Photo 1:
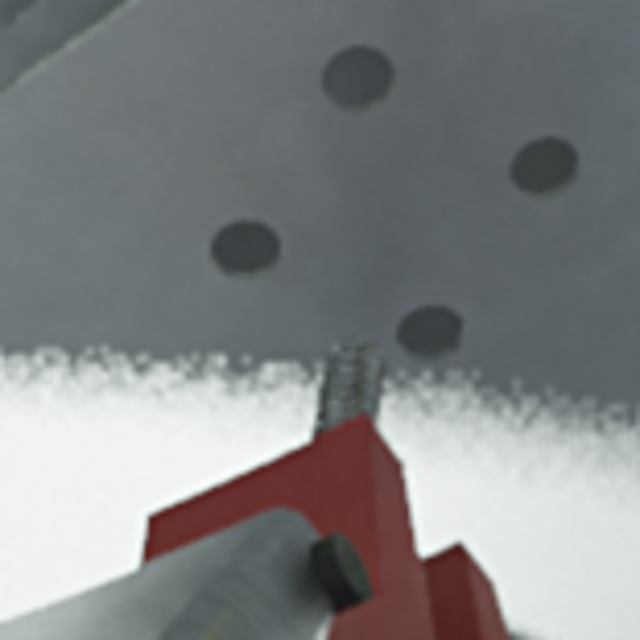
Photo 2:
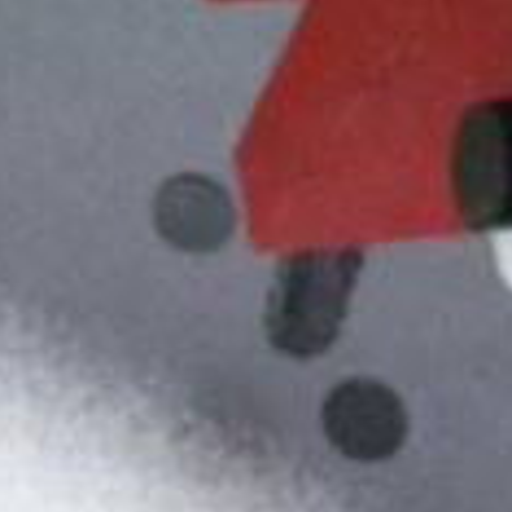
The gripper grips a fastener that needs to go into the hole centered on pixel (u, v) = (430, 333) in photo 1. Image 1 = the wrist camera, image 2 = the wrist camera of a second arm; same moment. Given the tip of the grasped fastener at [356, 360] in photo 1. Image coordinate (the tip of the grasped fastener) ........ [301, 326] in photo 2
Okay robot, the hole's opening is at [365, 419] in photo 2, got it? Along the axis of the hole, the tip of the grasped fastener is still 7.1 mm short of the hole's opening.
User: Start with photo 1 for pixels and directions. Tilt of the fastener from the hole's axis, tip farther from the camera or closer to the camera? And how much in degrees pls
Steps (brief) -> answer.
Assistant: Tip at [356, 360]
10 mm back along its center line: [346, 414]
If it were straight, that would be at [363, 415]
The difference has a component of 2.7 px closer to the camera
At about 8.43 px/mm, that's 2.7 / 8.43 = 0.3 mm
Its tail end leans asin(0.3 / 10) = 2° that way, so its tip points farther from the camera
Answer: Farther, 2 degrees
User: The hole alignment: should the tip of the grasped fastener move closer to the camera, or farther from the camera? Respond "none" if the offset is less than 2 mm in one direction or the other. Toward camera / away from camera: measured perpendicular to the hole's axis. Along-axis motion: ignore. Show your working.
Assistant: Photo 1: tip at [356, 360], hole at [430, 333]
Photo 2: tip at [301, 326], hole at [365, 419]
Let g be the gap along the axis, d the offset away from photo 1's camera, and s the offset to the right in photo 1
s ≈ -7.8 mm
In photo 1 it looks 1.0 mm out along the axis: 0.53 g + 0.84 d + 0.04 s = 1.0
In photo 2 it looks 2.1 mm out along the axis: 0.45 g - 0.77 d + 0.44 s = 2.1
Solving: g = 7.2 mm, d = -3.0 mm
Answer: Farther
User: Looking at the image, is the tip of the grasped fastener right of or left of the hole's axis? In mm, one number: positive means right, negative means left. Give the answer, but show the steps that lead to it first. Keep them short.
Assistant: Tip at [356, 360], hole at [430, 333]
Gap along the axis ≈ 7.1 mm
Pushed straight in, it lands at [351, 324]
Its miss has a component of 77.0 px left
Scale that way ≈ 9.85 px/mm
Offset = 77.0 / 9.85 = 7.8 mm
Answer: -7.8
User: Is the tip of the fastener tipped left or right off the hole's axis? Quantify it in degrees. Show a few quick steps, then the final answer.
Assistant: Tip at [356, 360]
10 mm back along its center line: [346, 414]
If it were straight, that would be at [363, 415]
The difference has a component of 16.5 px left
At about 10.87 px/mm, that's 16.5 / 10.87 = 1.5 mm
Its tail end leans asin(1.5 / 10) = 9° that way, so its tip points right
Answer: Right, 9 degrees
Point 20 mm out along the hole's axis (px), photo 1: [455, 440]
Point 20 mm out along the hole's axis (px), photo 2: [455, 317]
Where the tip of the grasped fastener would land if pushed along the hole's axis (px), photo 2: [276, 361]
